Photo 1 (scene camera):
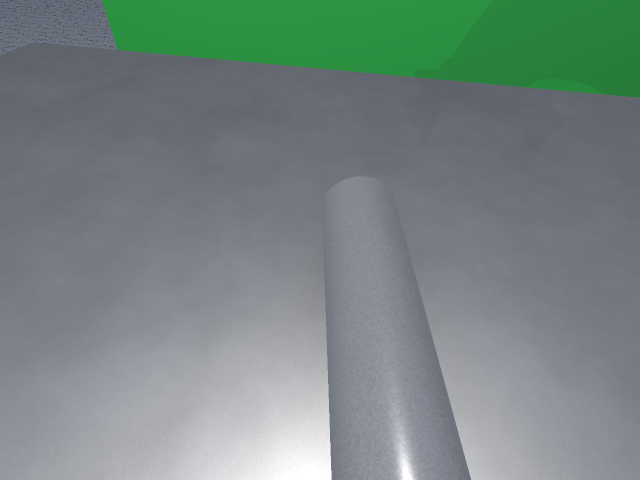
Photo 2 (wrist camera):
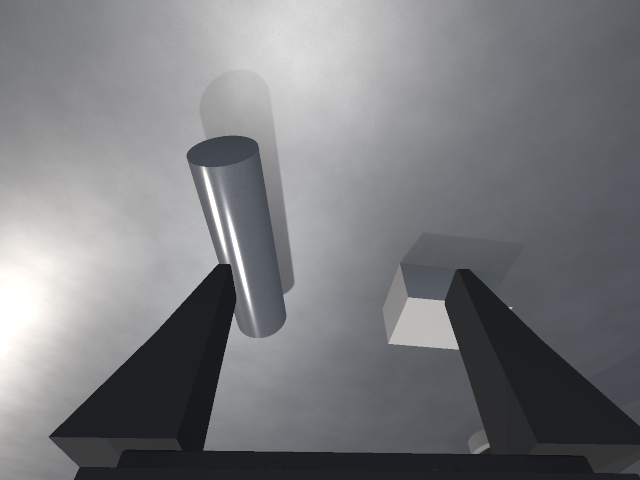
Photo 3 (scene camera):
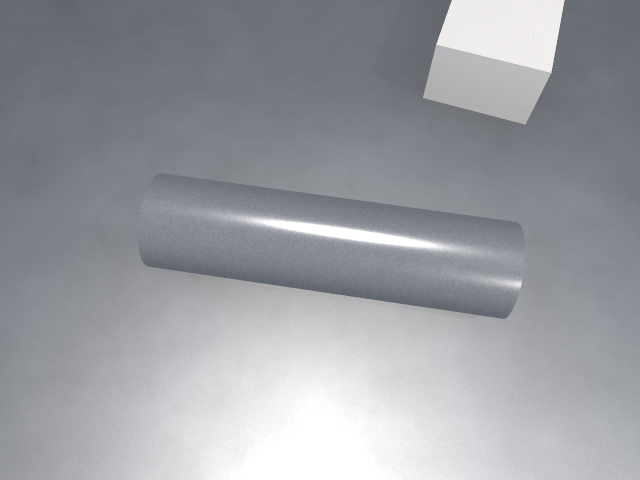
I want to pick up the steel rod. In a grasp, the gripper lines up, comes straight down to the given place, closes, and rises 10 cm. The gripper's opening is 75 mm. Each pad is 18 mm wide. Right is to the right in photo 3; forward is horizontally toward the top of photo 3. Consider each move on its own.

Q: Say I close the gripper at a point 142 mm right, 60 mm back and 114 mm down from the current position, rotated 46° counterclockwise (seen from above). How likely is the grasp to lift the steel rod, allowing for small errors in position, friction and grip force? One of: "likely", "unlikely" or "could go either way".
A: unlikely

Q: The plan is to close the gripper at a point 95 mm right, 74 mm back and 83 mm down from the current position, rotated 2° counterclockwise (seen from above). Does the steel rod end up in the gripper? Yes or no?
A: No

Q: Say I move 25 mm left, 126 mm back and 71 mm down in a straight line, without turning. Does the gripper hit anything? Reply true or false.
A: false
